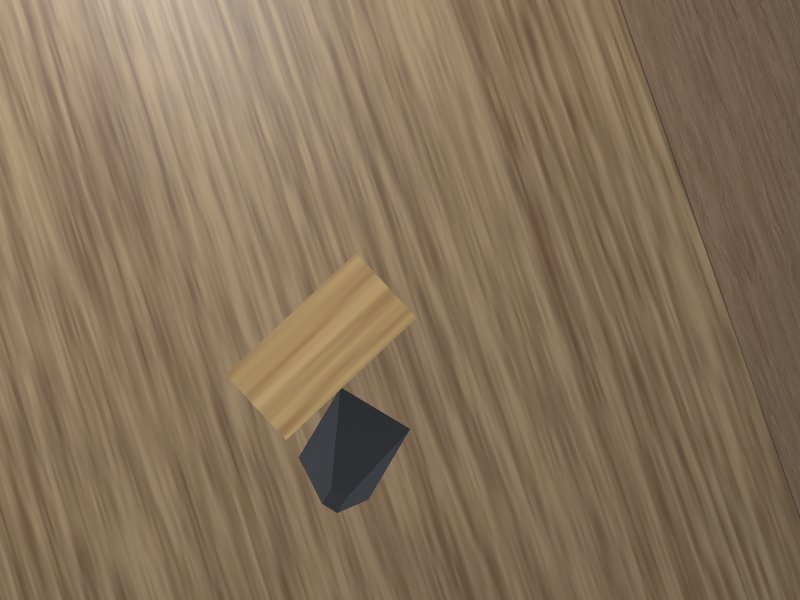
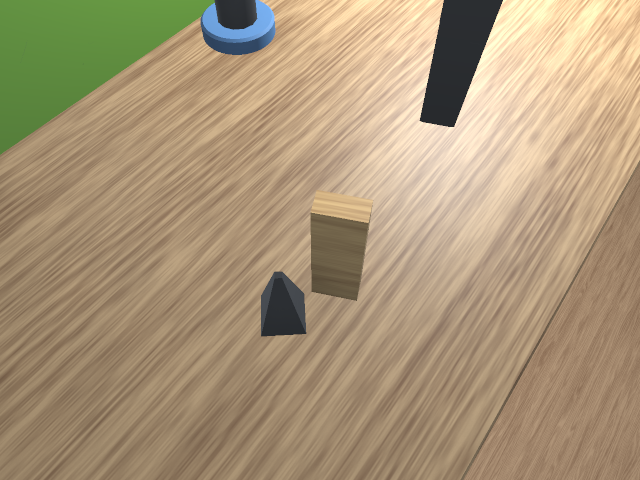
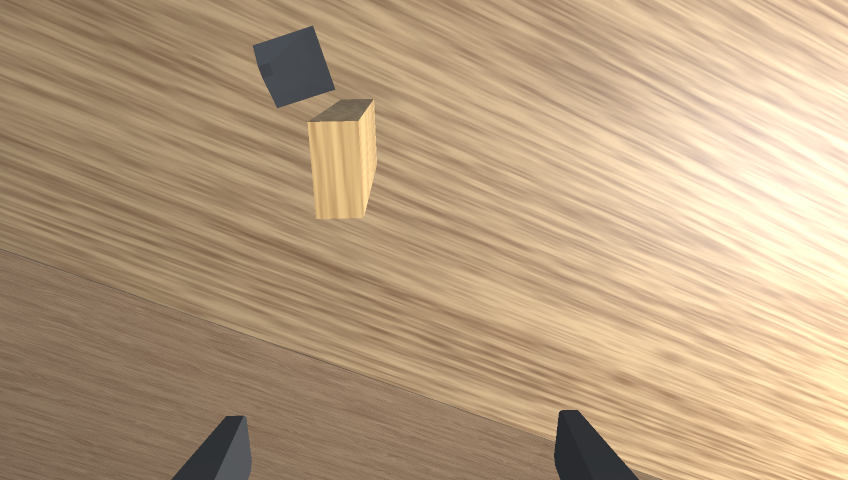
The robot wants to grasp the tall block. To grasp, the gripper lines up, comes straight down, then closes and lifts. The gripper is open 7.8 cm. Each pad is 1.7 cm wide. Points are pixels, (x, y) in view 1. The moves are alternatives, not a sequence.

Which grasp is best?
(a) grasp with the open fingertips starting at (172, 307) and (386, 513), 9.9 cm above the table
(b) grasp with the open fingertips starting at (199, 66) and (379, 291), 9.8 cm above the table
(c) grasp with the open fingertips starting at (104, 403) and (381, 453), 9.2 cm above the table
(a)
